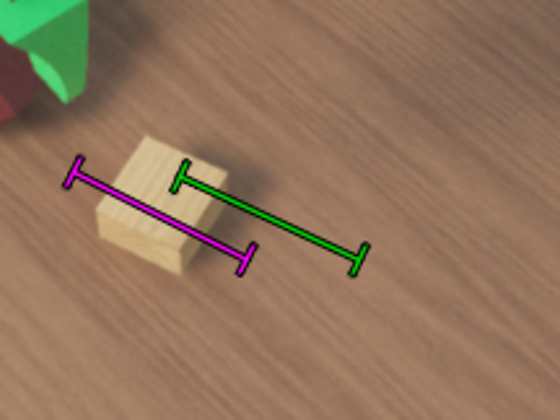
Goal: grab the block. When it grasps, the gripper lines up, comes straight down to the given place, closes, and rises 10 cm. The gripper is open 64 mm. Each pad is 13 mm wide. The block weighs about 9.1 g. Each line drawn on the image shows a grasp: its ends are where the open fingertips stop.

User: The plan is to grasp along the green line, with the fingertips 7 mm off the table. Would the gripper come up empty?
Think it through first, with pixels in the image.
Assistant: Open fingertips: (180, 176) and (359, 260)
Way in: a finger hits the block at (181, 152).
Answer: Yes
